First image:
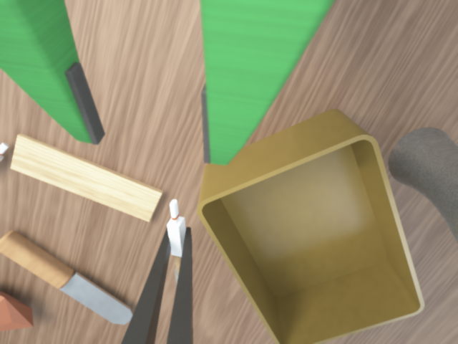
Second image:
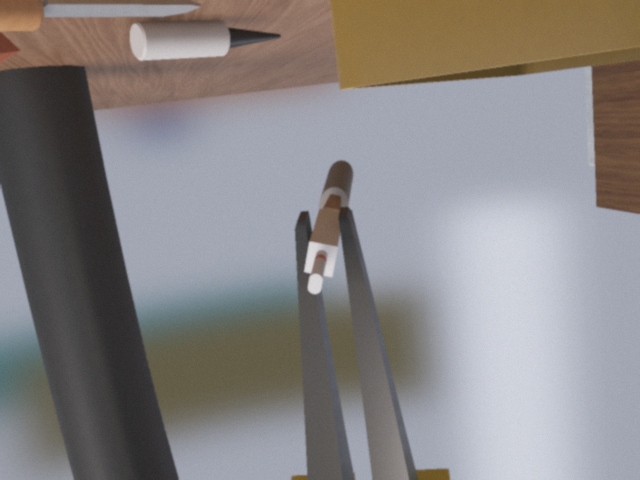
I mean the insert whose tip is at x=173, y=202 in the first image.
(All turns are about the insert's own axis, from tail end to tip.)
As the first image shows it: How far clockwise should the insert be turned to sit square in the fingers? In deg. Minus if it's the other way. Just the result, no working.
-17.3
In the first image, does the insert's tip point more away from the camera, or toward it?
Toward
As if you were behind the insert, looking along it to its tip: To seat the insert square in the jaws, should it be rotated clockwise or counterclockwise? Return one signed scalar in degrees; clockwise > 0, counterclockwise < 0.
+17.3
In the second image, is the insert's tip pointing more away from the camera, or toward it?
Toward
